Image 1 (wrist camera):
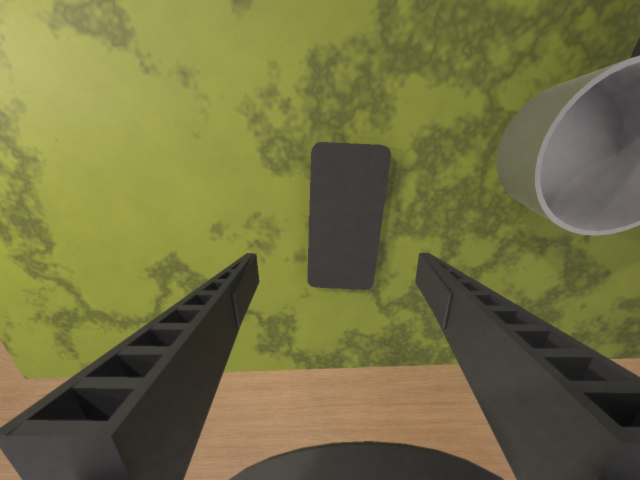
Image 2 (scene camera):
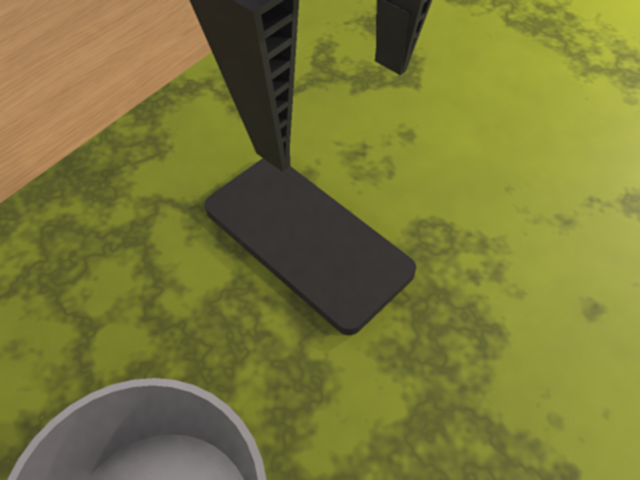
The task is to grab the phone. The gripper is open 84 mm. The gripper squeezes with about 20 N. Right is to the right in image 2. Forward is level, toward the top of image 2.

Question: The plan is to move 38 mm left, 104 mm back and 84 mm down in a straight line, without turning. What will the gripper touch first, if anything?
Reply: The pan
